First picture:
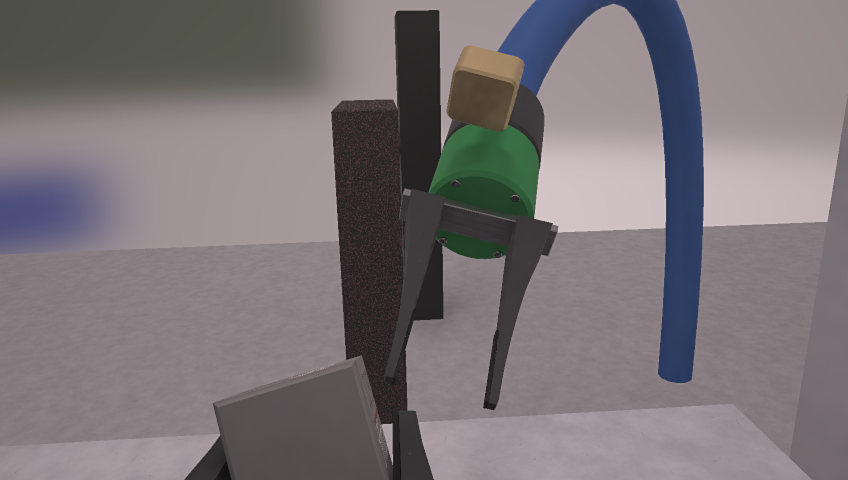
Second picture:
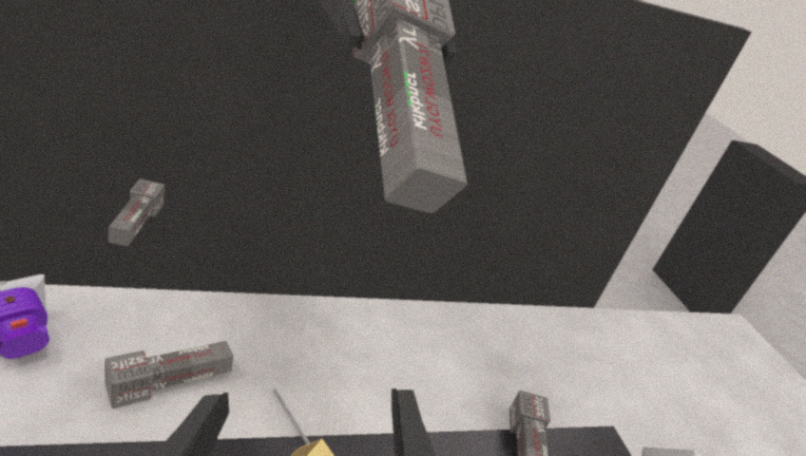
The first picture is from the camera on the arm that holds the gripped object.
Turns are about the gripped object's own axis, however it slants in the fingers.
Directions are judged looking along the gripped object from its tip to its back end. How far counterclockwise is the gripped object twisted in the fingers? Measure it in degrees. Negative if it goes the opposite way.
-15.7
